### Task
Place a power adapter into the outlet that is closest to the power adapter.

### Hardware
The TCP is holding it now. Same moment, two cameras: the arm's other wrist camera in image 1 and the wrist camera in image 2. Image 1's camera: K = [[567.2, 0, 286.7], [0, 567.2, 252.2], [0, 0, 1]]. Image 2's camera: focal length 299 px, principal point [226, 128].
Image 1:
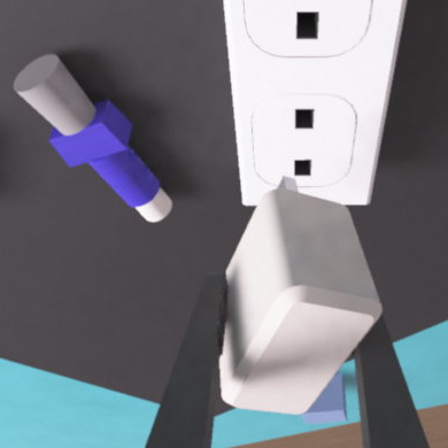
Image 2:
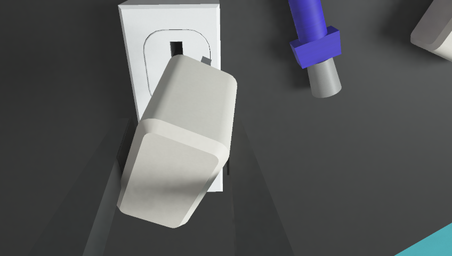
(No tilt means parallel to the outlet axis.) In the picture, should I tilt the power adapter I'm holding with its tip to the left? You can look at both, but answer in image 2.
Yes
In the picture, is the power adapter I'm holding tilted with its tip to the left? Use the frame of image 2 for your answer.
No
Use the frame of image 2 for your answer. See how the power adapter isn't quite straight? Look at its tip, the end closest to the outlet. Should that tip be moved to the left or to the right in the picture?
Left
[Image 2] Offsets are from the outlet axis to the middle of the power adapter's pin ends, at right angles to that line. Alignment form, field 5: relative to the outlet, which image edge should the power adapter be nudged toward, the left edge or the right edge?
Left edge
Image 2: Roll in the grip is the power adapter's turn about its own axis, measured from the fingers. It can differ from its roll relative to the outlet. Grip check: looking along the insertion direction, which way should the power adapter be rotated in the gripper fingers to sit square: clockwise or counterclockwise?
Counterclockwise
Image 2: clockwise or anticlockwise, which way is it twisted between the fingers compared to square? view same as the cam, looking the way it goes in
clockwise
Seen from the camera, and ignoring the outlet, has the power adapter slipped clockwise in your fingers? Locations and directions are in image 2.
Yes
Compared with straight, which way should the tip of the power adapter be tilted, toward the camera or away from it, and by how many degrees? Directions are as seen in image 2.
Away from the camera, 13°
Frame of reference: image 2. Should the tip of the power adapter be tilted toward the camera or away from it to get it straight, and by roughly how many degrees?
Away from the camera, 13°
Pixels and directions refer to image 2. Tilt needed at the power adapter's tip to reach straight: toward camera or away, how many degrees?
Away, 13°
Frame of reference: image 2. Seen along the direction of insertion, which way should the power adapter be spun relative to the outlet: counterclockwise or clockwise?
It should be spun counterclockwise.
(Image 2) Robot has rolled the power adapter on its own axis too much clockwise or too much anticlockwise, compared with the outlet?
clockwise
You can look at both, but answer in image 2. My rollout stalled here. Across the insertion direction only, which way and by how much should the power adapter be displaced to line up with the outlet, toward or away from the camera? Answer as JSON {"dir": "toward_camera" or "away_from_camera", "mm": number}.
{"dir": "away_from_camera", "mm": 5.8}
